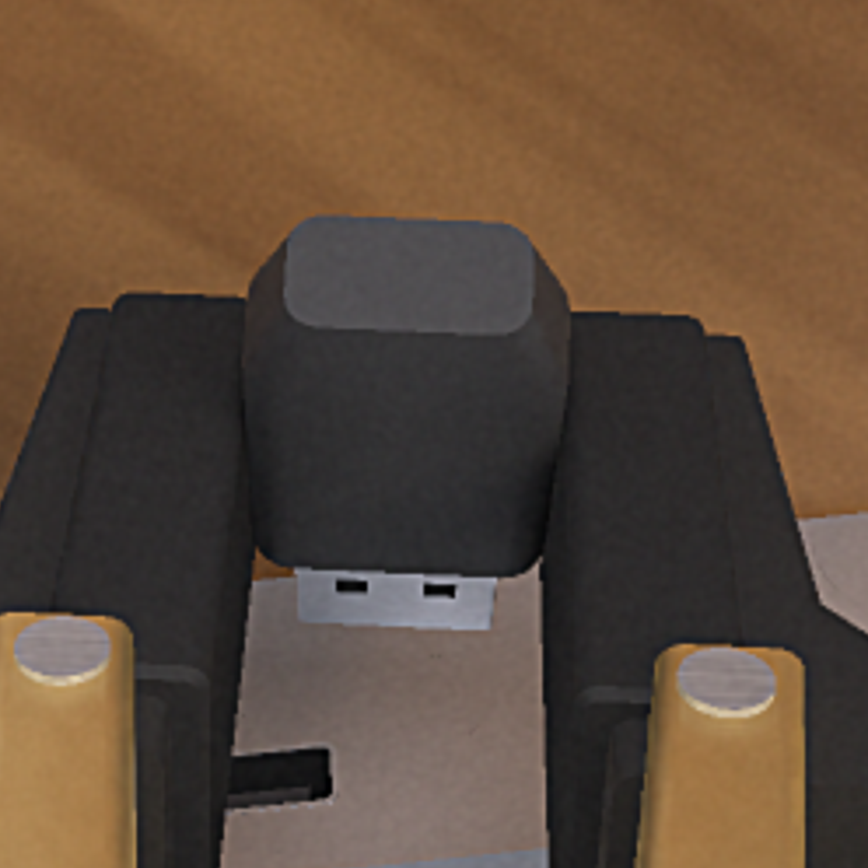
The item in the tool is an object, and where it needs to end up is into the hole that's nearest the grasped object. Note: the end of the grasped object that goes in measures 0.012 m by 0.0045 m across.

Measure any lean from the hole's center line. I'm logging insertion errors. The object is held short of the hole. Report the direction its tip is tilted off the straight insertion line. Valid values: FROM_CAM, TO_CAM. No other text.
FROM_CAM

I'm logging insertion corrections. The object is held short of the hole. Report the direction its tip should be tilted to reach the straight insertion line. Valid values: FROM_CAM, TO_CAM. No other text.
TO_CAM

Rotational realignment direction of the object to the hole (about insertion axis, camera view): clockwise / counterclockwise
counterclockwise

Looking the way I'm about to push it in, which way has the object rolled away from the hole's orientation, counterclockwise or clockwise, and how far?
Clockwise, 6°.

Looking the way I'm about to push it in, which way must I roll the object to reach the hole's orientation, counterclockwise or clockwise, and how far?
Counterclockwise, 6°.

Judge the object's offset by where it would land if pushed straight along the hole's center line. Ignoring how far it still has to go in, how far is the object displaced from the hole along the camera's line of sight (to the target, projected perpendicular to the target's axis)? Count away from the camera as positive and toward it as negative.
-1.5 mm

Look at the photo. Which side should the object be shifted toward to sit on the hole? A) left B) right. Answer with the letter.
A

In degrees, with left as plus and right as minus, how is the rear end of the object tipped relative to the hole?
-3°

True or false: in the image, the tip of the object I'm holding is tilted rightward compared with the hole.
False
